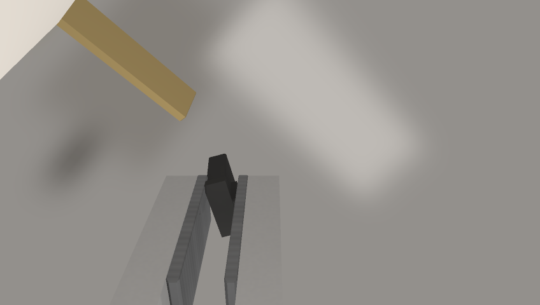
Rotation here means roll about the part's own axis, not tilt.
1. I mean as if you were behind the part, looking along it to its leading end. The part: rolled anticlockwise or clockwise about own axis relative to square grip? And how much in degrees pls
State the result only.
Anticlockwise, 13.2 deg

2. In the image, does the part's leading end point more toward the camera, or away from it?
Away
